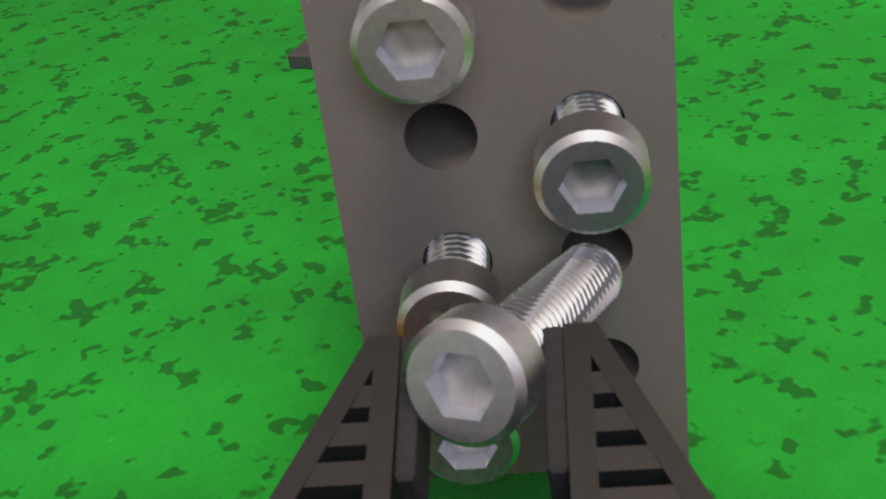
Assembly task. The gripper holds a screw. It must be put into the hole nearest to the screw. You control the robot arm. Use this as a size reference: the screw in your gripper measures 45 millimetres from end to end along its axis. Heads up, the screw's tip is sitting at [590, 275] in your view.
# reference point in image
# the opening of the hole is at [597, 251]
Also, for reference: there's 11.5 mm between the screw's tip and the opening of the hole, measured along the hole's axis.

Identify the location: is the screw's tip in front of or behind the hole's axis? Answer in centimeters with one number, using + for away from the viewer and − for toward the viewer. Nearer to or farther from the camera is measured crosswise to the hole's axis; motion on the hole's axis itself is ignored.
-0.3
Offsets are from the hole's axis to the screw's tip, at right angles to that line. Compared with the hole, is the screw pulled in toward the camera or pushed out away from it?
Pulled in
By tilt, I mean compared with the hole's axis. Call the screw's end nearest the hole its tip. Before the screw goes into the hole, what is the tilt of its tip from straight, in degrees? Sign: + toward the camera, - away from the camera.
-17°
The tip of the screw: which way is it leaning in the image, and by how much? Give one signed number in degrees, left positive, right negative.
-20°
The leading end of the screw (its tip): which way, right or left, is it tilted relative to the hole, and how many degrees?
Right, 20°
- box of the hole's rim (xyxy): [561, 221, 632, 281]
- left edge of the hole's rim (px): [561, 254]
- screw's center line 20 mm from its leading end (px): [540, 318]
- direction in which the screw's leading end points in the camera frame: [0.42, -0.26, 0.87]
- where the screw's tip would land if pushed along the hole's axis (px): [588, 234]
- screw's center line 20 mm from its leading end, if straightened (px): [596, 357]
